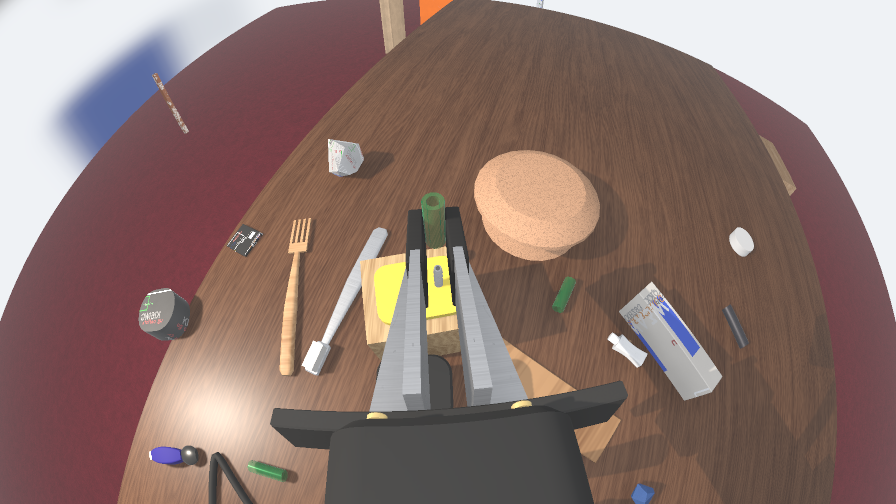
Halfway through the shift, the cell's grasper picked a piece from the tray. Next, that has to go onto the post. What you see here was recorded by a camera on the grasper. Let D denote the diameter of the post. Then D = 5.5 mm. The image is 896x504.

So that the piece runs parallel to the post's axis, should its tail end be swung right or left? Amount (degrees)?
0°
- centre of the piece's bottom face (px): (435, 240)
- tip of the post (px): (437, 268)
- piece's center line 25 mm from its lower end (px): (433, 208)
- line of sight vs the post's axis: 29°
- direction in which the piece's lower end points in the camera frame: [0.01, 0.53, 0.85]
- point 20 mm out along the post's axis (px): (436, 248)
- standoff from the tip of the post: 25.2 mm
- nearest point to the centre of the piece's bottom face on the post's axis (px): (436, 243)
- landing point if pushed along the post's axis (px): (437, 265)
